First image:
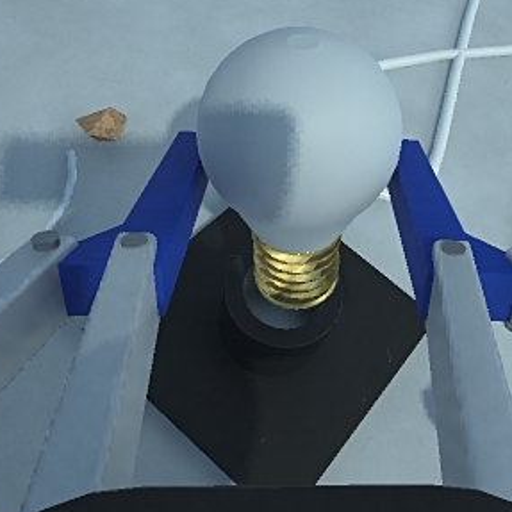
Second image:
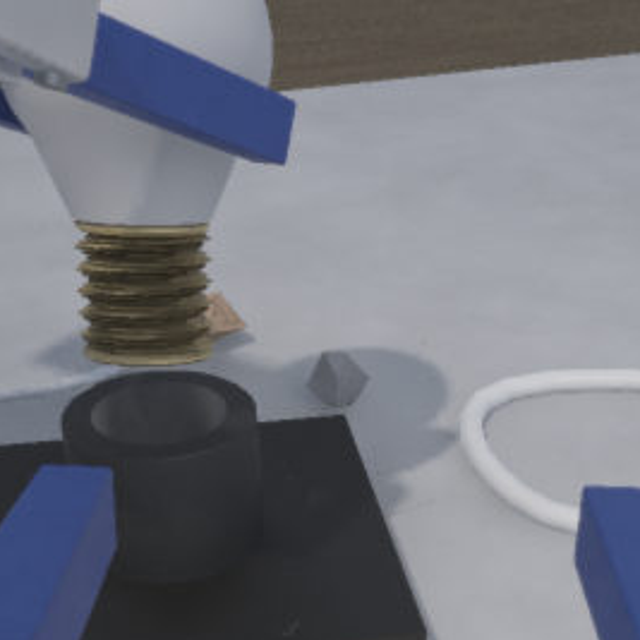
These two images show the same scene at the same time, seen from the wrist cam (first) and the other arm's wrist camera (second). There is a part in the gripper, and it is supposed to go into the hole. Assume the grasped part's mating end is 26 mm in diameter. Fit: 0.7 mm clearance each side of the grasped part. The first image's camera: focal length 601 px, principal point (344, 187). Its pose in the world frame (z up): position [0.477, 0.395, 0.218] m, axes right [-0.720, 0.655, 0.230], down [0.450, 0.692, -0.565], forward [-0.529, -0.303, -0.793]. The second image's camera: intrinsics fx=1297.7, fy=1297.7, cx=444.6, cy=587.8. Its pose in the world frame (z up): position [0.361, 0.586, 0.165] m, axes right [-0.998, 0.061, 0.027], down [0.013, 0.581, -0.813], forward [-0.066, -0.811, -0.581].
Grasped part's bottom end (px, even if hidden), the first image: (296, 276)
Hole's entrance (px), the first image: (285, 289)
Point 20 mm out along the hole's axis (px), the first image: (295, 260)
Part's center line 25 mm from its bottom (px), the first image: (297, 220)
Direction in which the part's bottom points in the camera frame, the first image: [-0.07, 0.73, 0.68]
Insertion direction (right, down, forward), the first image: [-0.23, 0.56, 0.79]
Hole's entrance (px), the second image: (159, 411)
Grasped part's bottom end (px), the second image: (148, 355)
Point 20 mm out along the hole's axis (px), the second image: (149, 320)
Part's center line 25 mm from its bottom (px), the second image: (142, 223)
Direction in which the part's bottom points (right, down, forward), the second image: [-0.04, 0.93, 0.35]
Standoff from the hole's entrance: 13.8 mm
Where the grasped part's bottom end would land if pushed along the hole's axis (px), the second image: (155, 418)
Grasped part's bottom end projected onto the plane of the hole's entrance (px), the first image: (289, 295)
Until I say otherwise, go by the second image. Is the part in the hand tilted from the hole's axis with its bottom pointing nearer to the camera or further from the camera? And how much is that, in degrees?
Nearer, 14°
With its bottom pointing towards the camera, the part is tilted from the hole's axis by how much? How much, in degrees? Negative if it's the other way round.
14
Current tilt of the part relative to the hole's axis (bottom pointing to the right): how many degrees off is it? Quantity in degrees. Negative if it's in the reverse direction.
-4
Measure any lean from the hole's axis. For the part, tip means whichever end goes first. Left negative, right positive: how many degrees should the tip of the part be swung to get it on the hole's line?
4°
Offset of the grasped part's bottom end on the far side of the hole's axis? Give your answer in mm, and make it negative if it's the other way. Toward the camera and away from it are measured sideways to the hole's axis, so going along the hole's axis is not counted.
-2.5
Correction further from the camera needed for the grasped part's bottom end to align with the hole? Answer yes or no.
Yes
